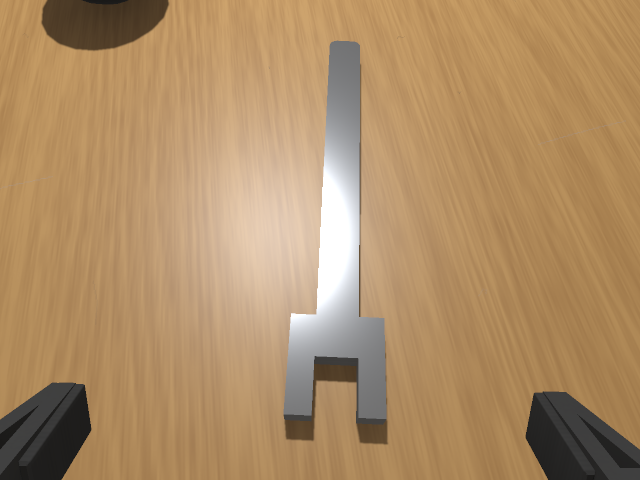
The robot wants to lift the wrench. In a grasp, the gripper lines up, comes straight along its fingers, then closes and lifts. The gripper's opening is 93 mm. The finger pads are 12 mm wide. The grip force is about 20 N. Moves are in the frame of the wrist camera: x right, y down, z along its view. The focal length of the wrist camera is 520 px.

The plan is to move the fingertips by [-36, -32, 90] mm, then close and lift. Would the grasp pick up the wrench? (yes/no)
no

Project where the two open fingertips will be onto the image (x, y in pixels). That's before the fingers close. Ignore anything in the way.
[99, 247] and [341, 252]

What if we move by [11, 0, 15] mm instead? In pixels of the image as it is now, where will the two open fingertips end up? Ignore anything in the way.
[164, 386] and [551, 393]

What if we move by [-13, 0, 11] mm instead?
[54, 391] and [454, 399]

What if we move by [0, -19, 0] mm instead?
[89, 314] and [528, 323]

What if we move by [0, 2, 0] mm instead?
[89, 416] and [528, 423]

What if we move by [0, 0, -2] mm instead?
[85, 409] and [531, 416]

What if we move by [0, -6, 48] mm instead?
[159, 336] and [465, 342]

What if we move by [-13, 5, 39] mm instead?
[104, 381] and [428, 387]

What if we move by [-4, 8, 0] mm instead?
[71, 444] and [510, 451]
